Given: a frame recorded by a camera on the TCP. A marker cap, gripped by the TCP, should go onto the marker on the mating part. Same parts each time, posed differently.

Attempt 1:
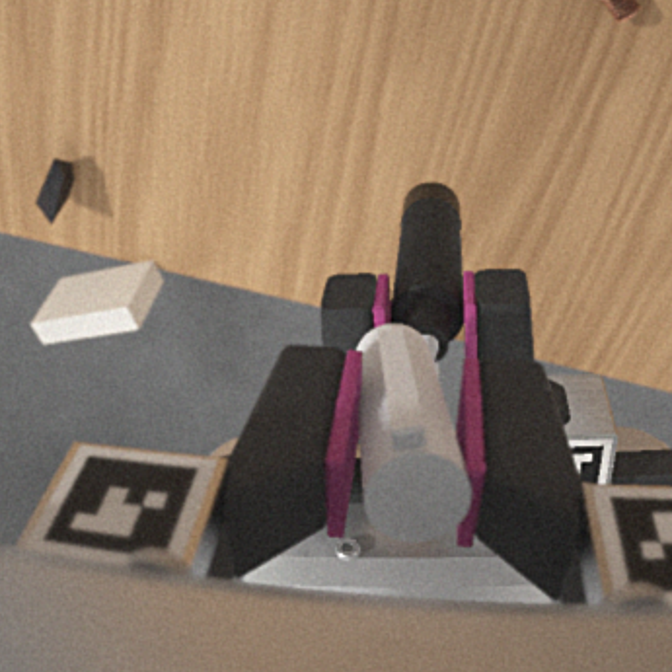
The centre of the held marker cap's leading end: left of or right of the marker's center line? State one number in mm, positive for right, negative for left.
-5
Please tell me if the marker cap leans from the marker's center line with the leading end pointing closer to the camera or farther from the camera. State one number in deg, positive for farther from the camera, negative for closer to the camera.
11

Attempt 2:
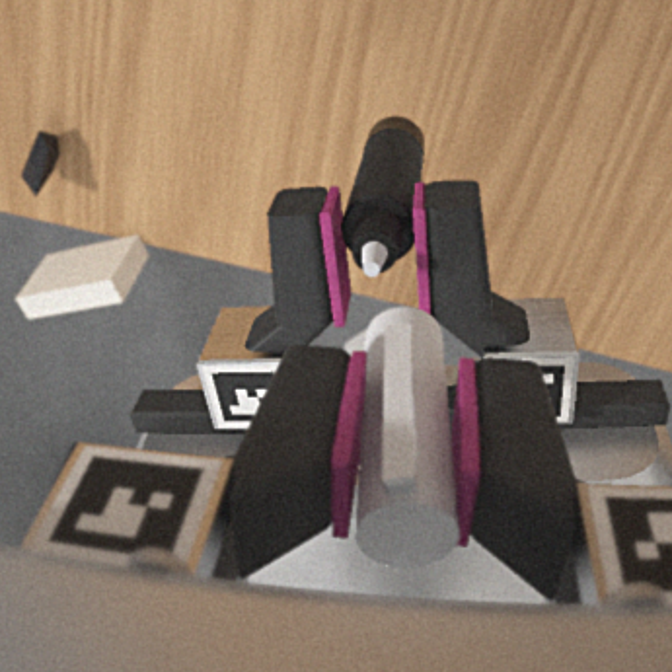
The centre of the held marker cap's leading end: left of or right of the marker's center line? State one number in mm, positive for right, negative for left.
6
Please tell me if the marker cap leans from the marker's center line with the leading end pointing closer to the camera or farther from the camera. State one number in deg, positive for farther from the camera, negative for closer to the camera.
-3

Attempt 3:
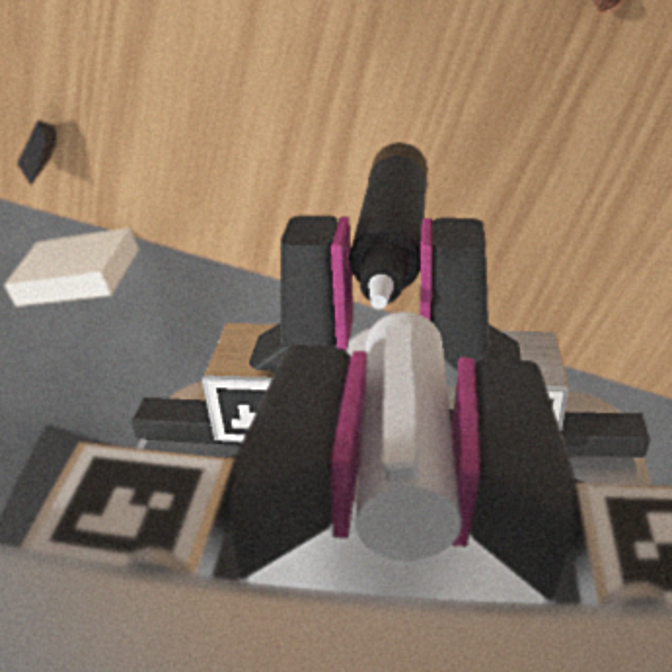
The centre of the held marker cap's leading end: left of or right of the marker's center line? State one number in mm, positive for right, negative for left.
5
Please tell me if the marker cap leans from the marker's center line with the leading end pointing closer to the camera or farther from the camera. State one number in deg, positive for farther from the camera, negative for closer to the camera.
2
